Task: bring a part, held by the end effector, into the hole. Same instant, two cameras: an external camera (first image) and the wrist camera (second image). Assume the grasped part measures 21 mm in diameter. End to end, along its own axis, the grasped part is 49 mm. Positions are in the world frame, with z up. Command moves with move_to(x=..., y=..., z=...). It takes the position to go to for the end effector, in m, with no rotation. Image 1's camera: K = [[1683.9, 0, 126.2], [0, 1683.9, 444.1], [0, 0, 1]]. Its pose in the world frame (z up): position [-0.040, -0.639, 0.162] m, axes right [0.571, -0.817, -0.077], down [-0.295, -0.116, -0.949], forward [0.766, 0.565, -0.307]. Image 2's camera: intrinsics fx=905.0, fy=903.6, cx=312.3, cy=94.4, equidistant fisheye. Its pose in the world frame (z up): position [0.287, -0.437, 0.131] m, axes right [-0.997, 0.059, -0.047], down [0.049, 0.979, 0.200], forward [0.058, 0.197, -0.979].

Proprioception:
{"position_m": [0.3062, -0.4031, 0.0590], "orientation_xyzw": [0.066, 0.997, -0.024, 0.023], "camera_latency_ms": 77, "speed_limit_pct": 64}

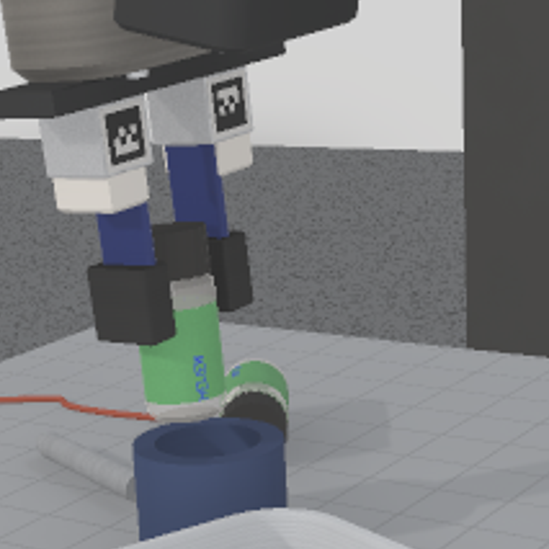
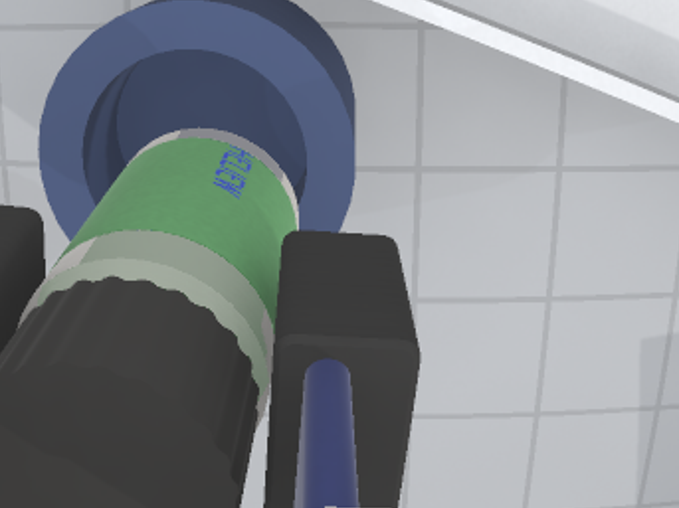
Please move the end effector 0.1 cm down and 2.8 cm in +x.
move_to(x=0.3342, y=-0.4031, z=0.0580)

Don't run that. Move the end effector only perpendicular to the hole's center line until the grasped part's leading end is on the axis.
move_to(x=0.3091, y=-0.4067, z=0.0590)
